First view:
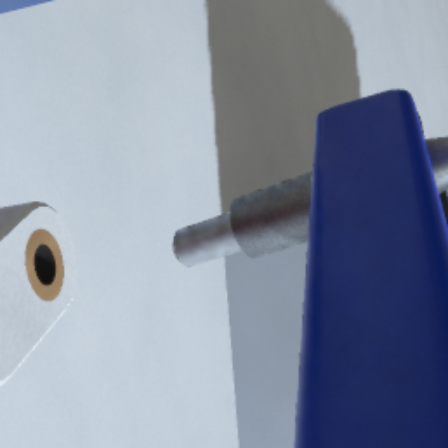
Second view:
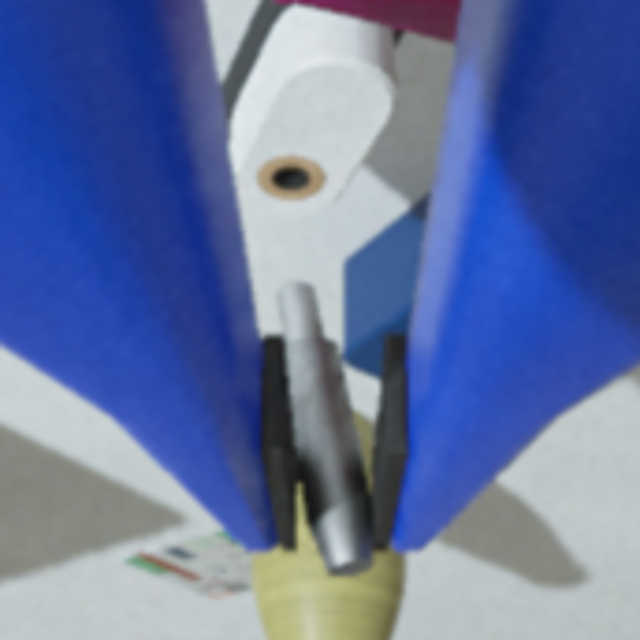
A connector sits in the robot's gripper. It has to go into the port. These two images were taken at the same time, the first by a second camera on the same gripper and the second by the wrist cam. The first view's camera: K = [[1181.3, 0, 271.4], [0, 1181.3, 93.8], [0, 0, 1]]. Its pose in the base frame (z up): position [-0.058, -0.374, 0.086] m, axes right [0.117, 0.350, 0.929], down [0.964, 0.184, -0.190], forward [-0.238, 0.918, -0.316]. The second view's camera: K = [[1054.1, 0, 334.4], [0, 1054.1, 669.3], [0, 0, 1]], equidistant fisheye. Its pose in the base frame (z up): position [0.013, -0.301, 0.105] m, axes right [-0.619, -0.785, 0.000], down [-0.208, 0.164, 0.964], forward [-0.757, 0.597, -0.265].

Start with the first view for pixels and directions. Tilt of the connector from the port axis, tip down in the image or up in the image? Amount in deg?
Down, 7.8 degrees

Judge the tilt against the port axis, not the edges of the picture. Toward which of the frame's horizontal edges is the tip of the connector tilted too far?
Toward the bottom edge

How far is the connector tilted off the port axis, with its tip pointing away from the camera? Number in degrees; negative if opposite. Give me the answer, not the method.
6.5

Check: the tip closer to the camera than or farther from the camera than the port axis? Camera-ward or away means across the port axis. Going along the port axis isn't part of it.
Closer

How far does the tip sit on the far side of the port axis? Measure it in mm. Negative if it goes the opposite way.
-2.6

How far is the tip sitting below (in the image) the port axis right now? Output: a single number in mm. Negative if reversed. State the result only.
1.0
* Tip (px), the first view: (180, 249)
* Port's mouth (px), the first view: (45, 264)
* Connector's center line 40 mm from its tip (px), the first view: (442, 162)
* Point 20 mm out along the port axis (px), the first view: (167, 244)
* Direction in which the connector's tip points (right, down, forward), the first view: [-0.86, 0.33, 0.40]
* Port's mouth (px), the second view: (291, 178)
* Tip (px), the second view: (294, 288)
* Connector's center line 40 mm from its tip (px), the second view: (347, 553)
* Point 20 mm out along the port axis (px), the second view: (288, 281)
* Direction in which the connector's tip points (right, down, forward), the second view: [-0.18, -0.95, 0.25]
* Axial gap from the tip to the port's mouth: 23.0 mm
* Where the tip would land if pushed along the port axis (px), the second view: (297, 167)
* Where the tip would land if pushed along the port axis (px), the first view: (36, 273)

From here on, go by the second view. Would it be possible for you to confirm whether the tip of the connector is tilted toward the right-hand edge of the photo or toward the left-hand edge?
It is tilted toward the left-hand edge.

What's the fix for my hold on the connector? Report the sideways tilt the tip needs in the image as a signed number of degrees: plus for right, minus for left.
10.2°
